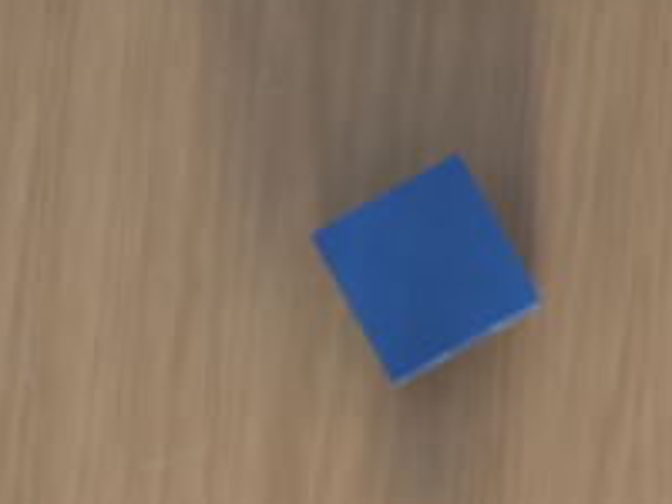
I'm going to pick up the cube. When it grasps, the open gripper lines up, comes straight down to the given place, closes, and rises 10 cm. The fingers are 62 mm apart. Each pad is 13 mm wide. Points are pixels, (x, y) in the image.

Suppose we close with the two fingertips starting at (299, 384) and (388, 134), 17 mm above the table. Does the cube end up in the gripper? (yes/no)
no
